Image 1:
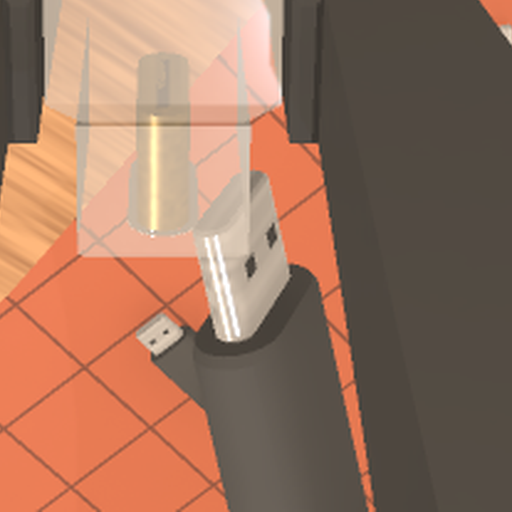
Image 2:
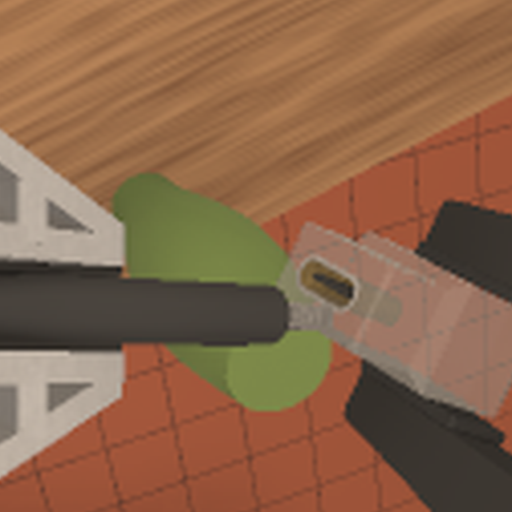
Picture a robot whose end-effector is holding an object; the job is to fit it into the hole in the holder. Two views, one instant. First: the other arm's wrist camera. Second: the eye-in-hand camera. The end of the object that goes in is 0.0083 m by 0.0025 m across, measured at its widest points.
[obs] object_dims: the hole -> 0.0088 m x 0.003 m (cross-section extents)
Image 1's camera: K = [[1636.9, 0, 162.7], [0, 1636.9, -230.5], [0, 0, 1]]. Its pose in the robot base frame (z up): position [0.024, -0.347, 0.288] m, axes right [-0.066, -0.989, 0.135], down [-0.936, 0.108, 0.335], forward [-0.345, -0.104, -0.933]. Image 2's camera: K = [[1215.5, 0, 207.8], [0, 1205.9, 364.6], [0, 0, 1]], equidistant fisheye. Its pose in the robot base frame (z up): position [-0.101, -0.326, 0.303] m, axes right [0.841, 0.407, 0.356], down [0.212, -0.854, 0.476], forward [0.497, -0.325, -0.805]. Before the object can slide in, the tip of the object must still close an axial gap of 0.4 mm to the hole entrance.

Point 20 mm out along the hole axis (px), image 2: (170, 223)
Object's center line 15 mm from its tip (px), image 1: (282, 428)
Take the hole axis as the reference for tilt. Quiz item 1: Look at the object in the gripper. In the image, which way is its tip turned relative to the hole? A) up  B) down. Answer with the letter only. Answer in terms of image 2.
A
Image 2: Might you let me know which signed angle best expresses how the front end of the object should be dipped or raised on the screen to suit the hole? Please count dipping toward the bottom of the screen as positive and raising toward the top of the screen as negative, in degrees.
+13°
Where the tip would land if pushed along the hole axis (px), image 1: (230, 193)
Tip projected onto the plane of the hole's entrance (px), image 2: (310, 319)
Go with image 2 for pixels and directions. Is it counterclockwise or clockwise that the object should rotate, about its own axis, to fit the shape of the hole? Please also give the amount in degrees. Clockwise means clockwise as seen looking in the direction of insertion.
Clockwise, 23 degrees
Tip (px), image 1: (230, 199)
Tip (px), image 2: (307, 318)
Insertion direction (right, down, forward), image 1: [0.00, -0.97, -0.24]
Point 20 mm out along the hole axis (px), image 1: (163, 486)
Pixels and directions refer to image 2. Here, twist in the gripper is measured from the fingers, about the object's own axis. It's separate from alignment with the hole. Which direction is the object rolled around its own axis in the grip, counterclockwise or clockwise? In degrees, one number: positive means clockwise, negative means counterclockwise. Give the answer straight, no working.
0
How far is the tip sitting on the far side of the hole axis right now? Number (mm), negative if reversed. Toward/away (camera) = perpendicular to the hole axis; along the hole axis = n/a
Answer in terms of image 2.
0
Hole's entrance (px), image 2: (326, 283)
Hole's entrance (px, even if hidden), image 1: (163, 192)
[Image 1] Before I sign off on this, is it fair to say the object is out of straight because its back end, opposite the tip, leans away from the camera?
No
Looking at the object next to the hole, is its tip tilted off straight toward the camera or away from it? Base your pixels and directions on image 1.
Its tip is tilted off away from the camera.
